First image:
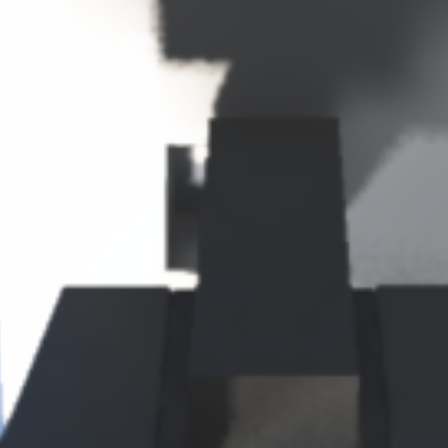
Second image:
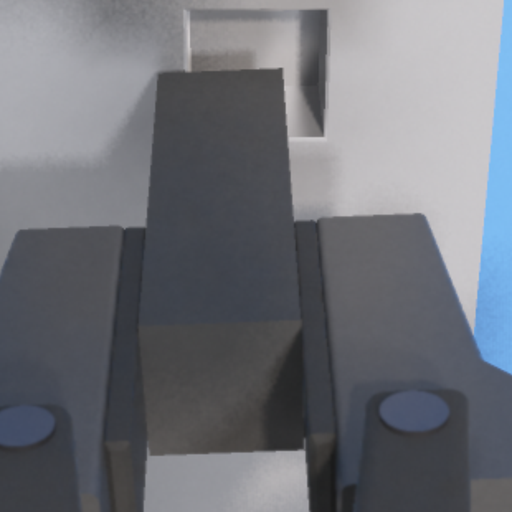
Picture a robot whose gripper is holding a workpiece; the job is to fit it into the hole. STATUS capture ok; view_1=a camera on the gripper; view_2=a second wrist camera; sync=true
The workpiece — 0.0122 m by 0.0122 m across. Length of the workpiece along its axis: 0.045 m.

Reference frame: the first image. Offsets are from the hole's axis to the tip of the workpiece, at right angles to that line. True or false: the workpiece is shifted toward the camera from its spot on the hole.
True
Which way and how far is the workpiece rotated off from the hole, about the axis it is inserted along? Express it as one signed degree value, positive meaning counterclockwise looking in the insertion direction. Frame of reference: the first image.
+2.3°
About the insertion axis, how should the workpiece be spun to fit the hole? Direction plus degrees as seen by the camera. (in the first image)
CW 2.3°
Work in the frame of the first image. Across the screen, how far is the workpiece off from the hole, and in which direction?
3.4 mm to the right
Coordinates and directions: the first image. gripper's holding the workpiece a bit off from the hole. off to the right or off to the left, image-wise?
to the right
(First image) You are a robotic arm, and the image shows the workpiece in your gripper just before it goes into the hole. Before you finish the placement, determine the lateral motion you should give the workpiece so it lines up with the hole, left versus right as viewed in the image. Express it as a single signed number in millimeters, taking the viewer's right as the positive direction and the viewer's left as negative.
-3.4 mm
